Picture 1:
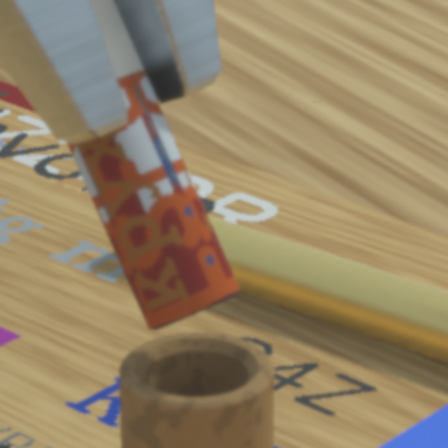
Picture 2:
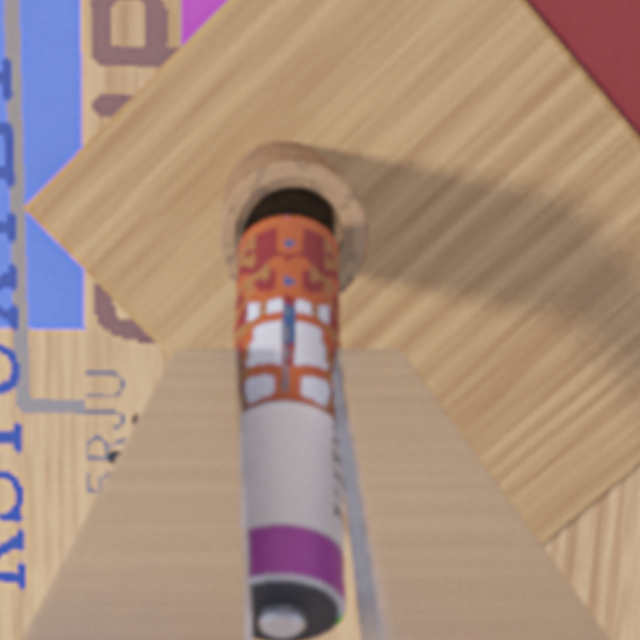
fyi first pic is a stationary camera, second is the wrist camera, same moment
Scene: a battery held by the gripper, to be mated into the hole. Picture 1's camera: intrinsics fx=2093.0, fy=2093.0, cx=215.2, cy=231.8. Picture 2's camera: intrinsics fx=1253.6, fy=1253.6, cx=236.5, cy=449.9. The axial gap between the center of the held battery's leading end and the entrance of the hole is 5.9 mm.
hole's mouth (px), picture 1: (196, 366)
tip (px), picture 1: (195, 312)
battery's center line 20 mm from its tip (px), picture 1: (119, 137)
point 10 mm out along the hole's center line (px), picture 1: (196, 281)
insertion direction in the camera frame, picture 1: [0.00, 0.91, 0.42]
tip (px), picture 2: (288, 252)
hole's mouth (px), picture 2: (293, 238)
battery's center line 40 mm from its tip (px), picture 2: (282, 573)
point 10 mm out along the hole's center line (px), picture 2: (297, 251)
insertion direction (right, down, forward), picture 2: [0.00, -0.29, 0.96]
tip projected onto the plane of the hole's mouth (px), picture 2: (286, 245)
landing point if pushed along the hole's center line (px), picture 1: (196, 361)
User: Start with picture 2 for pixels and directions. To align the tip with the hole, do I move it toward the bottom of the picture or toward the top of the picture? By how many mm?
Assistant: up, 0.7 mm
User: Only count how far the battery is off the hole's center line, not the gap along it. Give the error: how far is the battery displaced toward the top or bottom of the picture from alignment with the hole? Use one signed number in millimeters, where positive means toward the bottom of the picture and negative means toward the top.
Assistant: +0.7 mm
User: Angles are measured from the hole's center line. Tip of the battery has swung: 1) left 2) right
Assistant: 2
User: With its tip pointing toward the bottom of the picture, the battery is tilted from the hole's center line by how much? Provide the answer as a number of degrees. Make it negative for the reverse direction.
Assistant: -34
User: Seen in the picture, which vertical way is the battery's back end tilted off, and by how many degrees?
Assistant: Down, 34°
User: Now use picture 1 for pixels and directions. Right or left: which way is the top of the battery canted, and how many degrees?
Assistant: Left, 23 degrees
